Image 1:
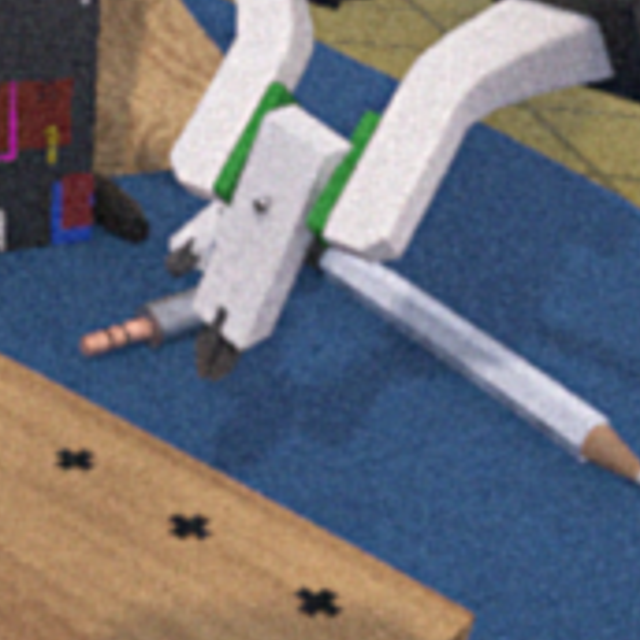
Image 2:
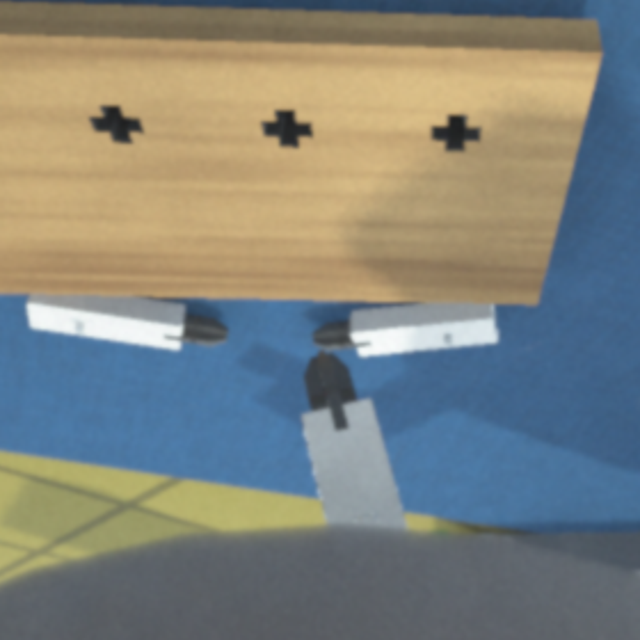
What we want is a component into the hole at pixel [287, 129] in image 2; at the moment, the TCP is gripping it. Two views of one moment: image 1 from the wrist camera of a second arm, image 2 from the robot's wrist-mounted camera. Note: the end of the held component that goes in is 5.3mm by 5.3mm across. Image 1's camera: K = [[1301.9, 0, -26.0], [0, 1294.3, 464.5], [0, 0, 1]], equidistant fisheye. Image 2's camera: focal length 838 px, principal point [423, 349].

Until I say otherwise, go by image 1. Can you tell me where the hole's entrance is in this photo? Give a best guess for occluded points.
[189, 526]
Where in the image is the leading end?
[207, 374]
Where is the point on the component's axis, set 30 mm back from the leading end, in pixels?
[295, 163]
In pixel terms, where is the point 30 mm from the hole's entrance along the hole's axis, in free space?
[212, 329]
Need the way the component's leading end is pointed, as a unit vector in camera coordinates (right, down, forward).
[-0.19, 0.68, 0.71]
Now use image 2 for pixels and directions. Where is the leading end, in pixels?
[321, 356]
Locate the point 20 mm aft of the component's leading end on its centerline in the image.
[362, 512]
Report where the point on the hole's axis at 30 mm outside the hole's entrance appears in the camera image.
[262, 324]
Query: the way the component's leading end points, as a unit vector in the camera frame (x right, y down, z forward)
[-0.28, -0.82, 0.50]
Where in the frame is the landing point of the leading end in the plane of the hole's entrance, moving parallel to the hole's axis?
[335, 173]
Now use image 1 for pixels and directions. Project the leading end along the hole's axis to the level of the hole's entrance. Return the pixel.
[184, 570]
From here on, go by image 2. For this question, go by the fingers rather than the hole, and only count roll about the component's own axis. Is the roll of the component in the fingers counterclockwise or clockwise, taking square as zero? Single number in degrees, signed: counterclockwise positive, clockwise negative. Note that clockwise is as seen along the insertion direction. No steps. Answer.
0
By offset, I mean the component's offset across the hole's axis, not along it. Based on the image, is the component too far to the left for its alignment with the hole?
No
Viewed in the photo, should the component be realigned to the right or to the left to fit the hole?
Left
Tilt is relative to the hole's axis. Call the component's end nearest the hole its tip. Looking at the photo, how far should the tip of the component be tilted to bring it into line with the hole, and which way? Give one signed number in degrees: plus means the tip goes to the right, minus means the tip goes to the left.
16°
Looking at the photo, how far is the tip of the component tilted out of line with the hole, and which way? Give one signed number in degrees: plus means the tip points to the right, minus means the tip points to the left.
-16°
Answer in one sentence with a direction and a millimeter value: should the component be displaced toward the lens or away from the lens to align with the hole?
It should be displaced 7 mm toward the lens.
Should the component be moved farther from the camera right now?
No
